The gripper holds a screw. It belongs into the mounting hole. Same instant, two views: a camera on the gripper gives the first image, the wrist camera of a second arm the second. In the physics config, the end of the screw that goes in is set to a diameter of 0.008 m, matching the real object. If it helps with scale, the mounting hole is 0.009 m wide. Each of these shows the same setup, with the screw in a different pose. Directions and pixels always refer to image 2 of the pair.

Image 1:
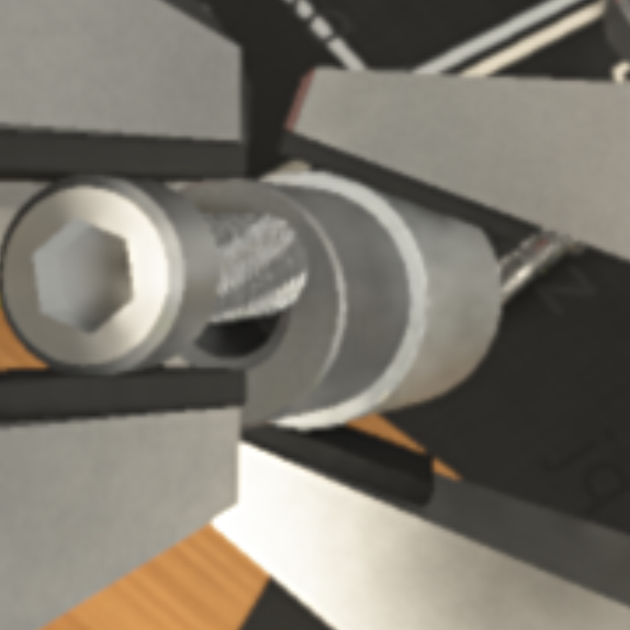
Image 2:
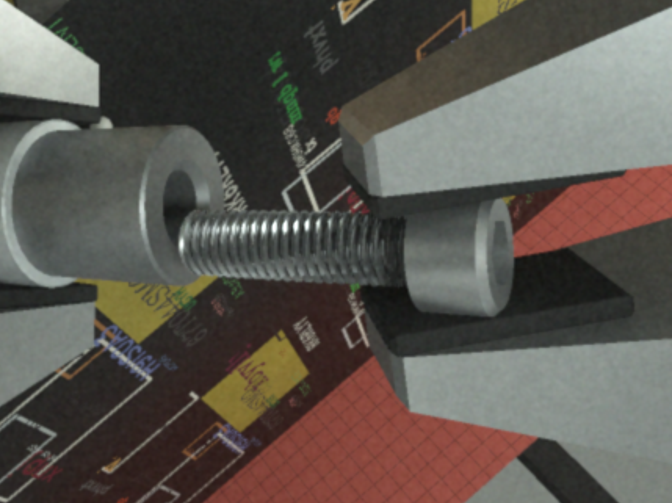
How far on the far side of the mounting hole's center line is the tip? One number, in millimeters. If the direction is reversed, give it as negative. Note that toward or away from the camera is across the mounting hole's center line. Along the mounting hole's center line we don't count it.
-3

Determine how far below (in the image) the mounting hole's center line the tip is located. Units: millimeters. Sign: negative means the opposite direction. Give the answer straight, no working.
5

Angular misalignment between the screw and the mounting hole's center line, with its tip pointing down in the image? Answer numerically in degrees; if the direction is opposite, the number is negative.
0

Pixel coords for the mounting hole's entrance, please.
(187, 205)

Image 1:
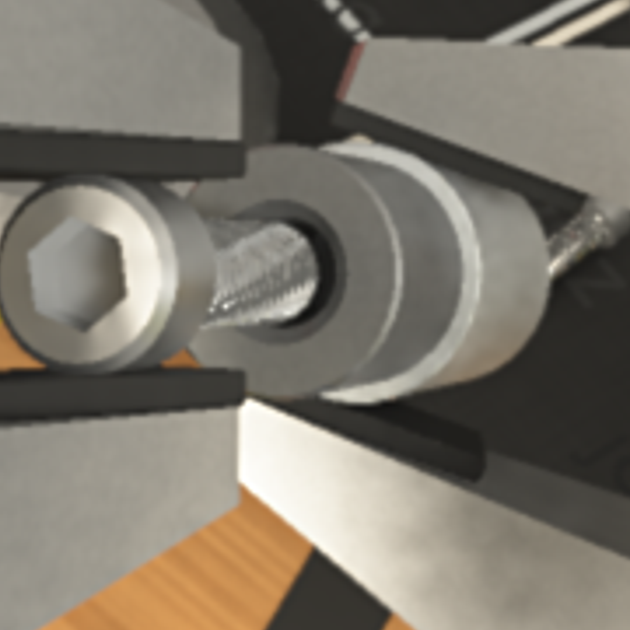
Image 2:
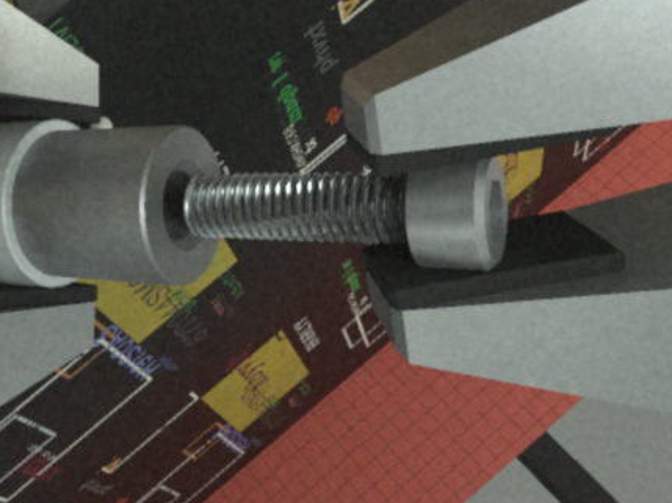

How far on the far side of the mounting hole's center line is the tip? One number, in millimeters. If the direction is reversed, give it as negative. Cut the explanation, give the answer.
0

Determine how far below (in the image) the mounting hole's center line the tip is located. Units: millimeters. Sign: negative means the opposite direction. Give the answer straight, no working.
0

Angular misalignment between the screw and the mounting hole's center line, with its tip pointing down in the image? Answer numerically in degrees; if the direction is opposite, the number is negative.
0

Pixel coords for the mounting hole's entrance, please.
(187, 205)
